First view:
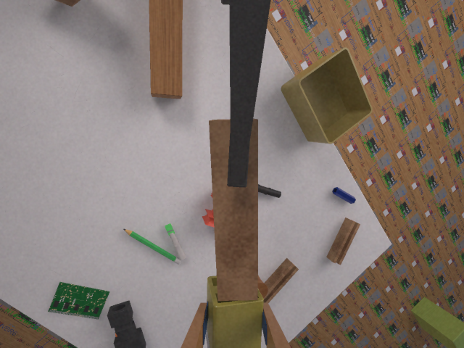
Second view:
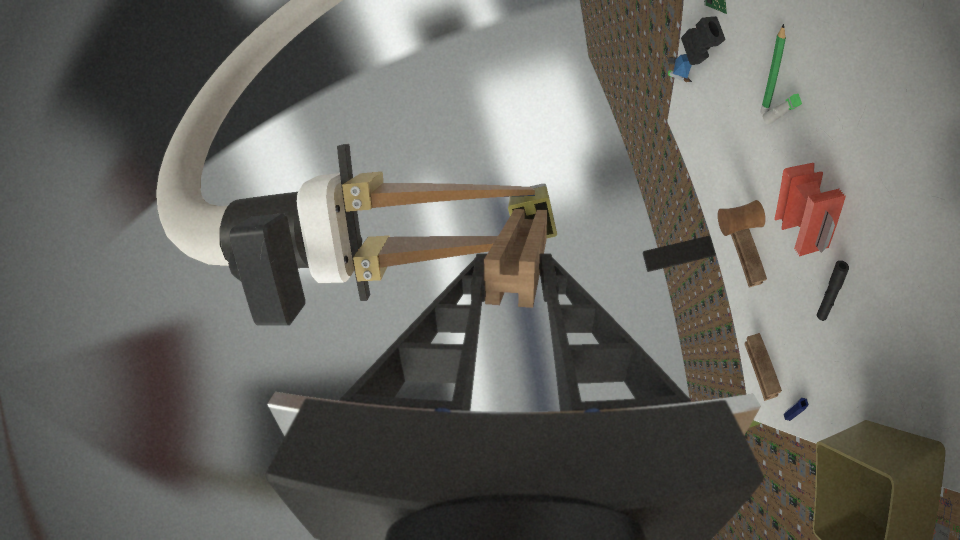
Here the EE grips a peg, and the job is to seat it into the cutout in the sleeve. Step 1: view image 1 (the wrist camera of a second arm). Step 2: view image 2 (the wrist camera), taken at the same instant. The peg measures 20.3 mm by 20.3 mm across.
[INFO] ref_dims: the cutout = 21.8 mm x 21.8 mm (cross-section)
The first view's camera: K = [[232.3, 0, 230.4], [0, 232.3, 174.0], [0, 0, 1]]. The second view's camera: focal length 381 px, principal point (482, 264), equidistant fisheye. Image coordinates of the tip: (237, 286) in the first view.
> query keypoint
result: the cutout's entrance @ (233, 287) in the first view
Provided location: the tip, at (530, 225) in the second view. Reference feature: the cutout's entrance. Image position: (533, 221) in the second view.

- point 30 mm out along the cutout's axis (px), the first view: (235, 236)
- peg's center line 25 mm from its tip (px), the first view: (236, 245)
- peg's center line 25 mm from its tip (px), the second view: (526, 237)
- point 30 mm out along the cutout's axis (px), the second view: (533, 238)
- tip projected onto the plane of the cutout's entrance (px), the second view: (530, 224)
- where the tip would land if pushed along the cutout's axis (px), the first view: (237, 289)

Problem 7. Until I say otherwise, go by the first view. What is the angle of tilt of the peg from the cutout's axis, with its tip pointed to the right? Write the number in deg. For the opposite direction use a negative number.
3.3

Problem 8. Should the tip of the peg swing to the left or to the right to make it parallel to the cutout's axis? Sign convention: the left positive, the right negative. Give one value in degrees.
3.3

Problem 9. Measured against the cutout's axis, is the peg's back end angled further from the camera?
no

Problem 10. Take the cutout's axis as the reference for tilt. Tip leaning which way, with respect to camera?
Away from the camera.

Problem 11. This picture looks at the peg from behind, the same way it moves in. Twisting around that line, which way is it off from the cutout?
Clockwise.

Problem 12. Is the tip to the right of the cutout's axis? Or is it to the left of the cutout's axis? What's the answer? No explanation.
right

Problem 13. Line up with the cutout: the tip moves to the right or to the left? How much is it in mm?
2.0 mm left

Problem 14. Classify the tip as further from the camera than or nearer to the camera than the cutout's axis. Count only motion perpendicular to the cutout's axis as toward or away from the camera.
nearer

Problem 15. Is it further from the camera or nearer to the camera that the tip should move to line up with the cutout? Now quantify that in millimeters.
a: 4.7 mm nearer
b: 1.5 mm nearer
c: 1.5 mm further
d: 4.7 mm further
c

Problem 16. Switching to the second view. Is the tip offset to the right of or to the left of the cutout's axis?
left

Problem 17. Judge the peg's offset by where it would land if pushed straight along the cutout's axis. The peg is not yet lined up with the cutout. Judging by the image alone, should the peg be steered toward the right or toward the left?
Toward the right

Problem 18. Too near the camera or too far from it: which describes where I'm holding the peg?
Too far from it.

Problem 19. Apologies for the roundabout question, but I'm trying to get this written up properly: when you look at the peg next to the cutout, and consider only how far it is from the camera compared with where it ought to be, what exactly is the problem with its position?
It's too far from the camera
